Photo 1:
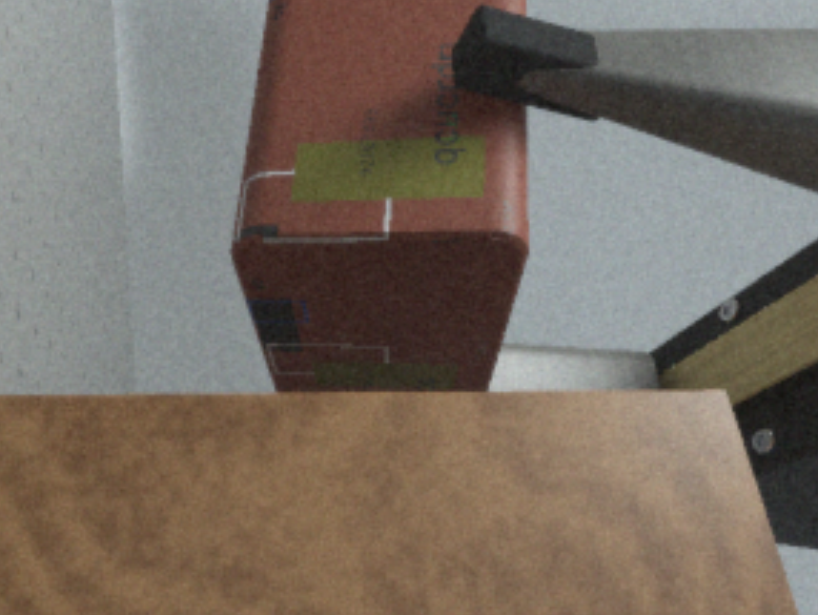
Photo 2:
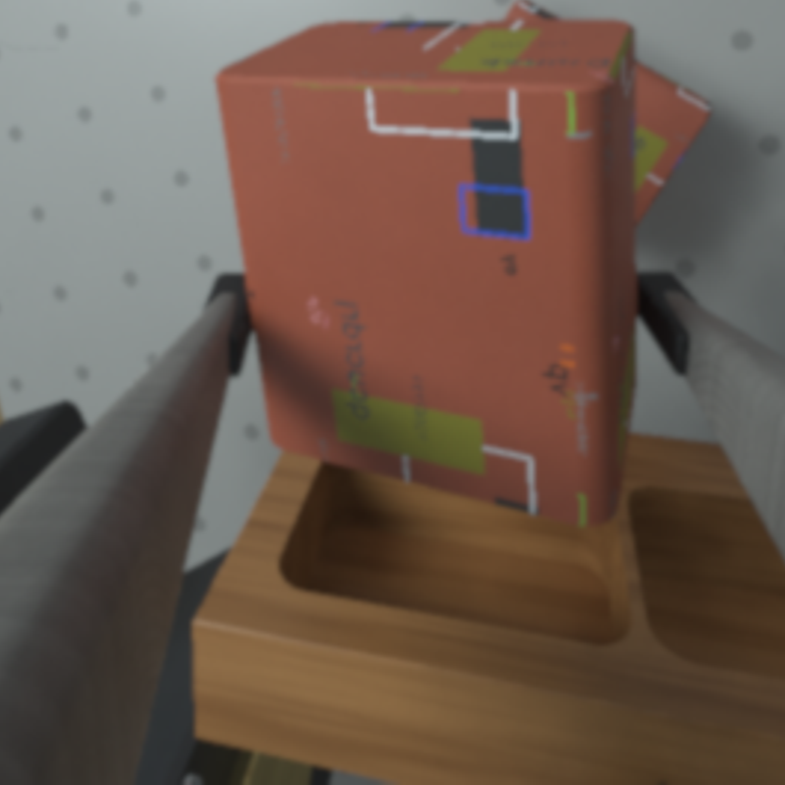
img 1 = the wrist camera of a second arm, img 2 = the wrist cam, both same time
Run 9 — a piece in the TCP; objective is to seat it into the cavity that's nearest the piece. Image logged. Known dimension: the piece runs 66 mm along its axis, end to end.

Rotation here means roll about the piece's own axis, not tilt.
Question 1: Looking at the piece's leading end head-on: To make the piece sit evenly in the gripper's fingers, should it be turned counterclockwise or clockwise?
clockwise

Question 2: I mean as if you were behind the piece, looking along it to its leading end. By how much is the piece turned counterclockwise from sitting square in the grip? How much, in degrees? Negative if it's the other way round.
-24

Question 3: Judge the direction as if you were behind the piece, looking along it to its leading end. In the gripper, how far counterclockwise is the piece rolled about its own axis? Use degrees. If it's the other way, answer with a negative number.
-24

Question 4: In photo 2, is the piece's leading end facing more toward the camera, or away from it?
away

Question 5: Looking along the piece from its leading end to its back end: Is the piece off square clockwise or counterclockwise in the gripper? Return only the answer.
counterclockwise
